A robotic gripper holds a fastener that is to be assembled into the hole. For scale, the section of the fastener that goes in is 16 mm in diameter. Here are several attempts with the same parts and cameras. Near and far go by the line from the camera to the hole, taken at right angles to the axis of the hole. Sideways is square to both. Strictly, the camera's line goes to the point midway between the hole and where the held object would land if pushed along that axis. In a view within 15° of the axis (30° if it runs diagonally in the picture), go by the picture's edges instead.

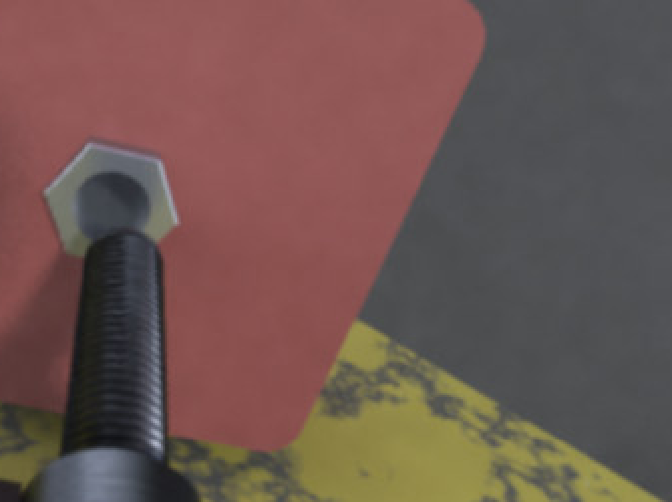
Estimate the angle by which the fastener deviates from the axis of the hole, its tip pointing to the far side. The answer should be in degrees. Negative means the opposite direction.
-1
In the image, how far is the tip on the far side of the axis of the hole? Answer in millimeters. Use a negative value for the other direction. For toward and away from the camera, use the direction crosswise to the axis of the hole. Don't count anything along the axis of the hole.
3.5
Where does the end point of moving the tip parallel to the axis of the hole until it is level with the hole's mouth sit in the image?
x=124, y=225

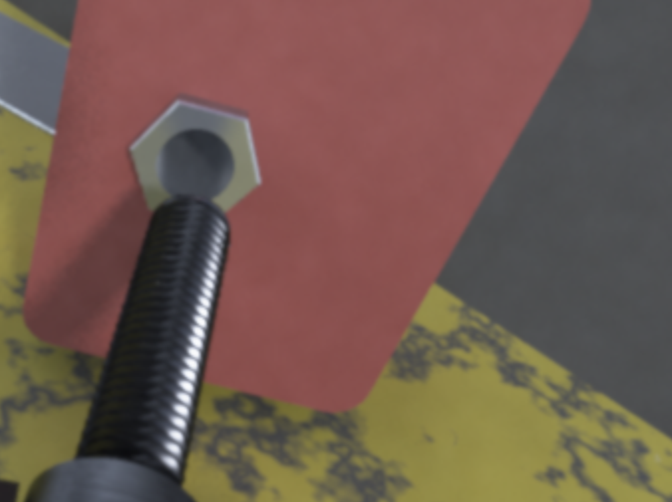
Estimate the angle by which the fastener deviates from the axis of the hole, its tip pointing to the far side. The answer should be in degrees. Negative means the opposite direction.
-4
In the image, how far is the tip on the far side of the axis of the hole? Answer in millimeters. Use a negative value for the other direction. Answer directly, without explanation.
0.0
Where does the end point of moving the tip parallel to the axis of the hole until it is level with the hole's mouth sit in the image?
x=195, y=167

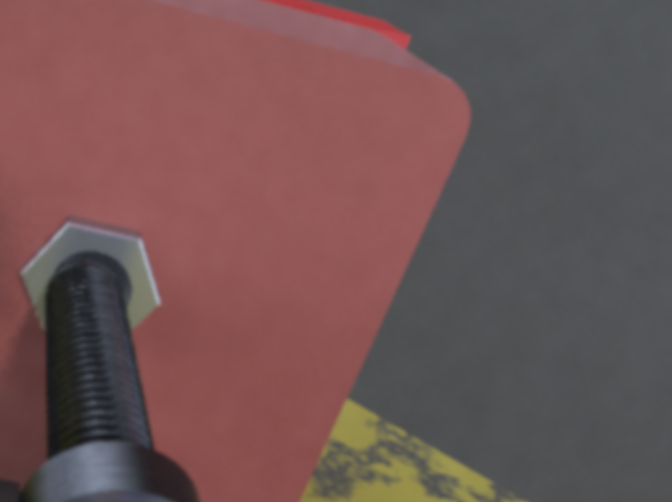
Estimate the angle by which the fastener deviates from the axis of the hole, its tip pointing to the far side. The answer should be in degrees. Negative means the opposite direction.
1
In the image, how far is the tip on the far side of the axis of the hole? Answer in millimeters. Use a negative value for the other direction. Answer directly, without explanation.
1.1
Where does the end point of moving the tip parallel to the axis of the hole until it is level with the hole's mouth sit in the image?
x=84, y=294

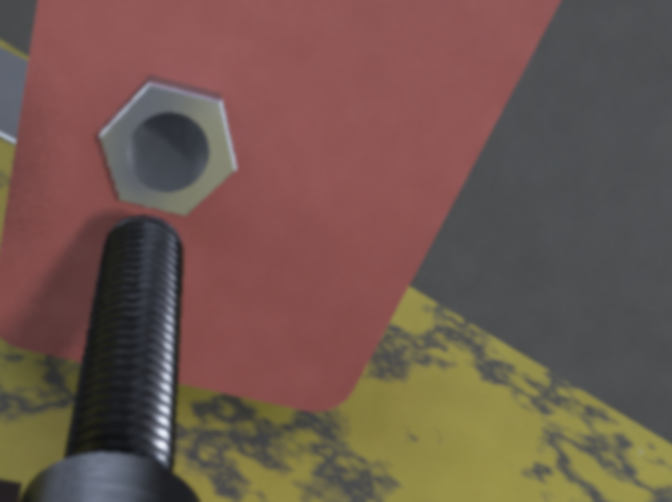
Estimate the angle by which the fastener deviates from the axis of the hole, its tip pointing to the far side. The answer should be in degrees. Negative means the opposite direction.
-1
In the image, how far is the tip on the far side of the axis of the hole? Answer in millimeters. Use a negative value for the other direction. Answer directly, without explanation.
11.3
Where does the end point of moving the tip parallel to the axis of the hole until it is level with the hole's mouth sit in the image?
x=146, y=205

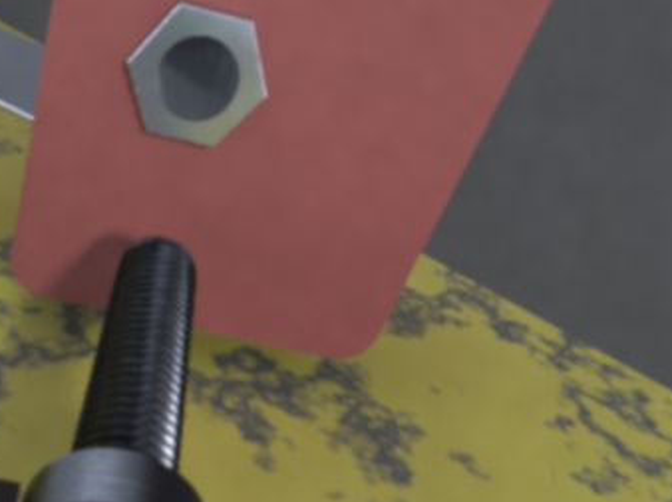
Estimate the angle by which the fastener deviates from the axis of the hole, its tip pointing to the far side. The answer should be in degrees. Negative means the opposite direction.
2
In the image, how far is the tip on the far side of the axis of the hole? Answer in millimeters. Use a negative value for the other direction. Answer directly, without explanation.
27.5
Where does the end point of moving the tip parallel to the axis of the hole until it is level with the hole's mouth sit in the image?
x=156, y=214

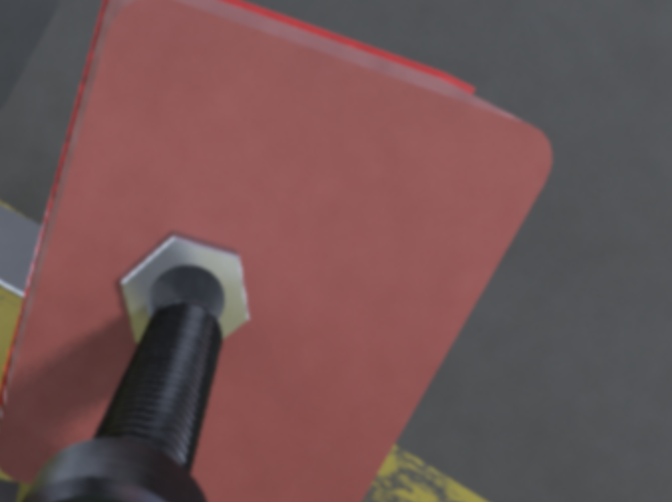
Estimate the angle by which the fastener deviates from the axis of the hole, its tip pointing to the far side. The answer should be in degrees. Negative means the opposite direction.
7
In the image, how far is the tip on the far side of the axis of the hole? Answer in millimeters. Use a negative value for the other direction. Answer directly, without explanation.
3.0
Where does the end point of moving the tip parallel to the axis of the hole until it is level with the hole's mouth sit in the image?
x=181, y=316

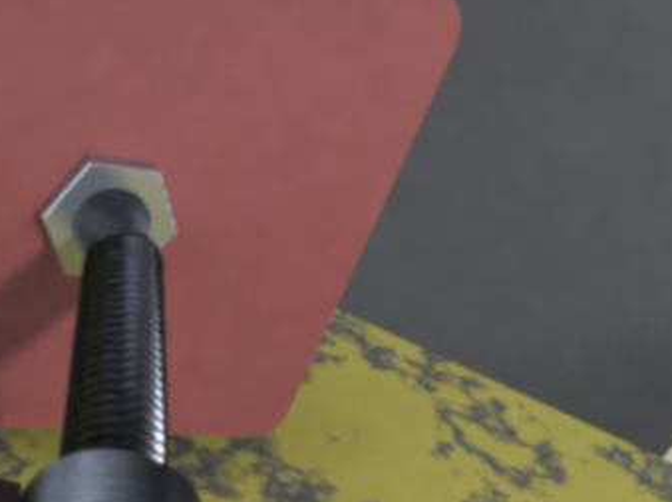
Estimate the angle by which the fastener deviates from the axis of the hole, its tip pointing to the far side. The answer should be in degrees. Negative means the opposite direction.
7
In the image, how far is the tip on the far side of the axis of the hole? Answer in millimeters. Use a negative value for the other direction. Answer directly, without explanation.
2.4
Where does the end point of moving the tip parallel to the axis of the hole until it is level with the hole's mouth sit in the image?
x=112, y=236

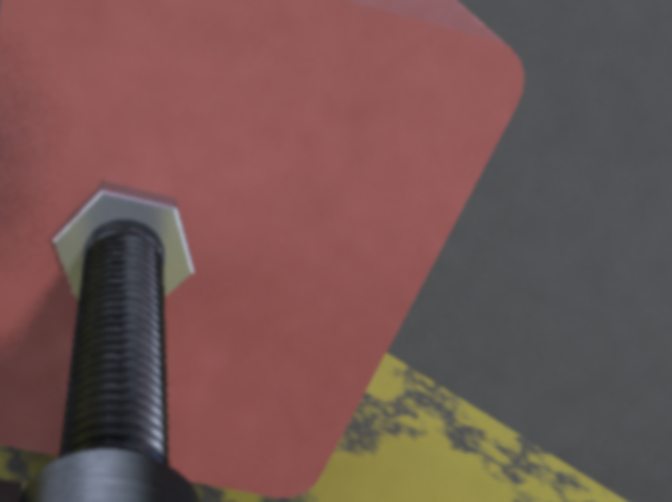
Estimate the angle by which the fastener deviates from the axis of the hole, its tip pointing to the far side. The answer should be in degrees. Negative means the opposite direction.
0
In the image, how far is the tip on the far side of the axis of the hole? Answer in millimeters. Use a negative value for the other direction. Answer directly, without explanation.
0.0
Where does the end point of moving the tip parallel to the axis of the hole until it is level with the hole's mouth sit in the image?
x=123, y=257
